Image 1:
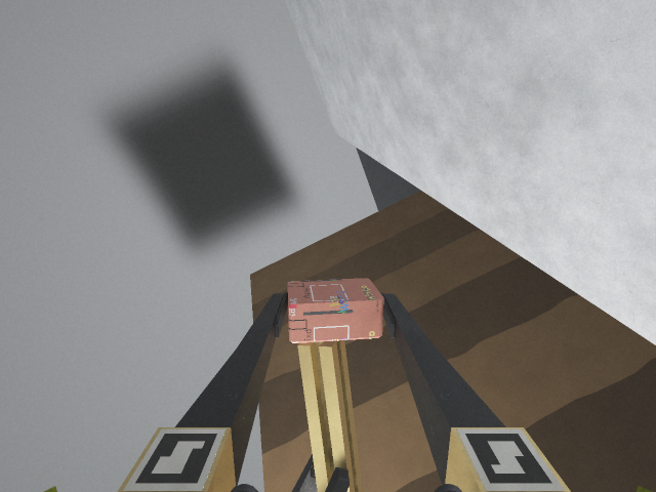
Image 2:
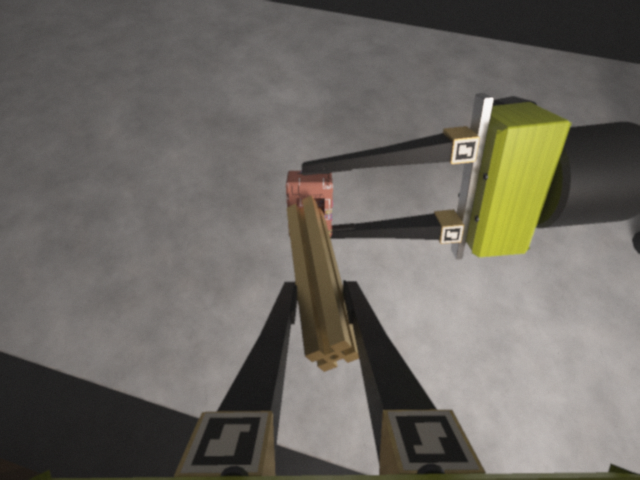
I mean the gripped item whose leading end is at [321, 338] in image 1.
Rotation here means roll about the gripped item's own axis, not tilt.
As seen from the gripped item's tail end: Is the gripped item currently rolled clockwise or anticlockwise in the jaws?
anticlockwise
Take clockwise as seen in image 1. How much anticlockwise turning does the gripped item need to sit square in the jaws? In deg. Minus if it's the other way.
27.2
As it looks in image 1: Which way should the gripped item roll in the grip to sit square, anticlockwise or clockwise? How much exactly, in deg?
anticlockwise, 27.2 deg
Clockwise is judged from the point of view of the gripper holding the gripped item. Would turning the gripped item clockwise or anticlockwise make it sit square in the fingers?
clockwise
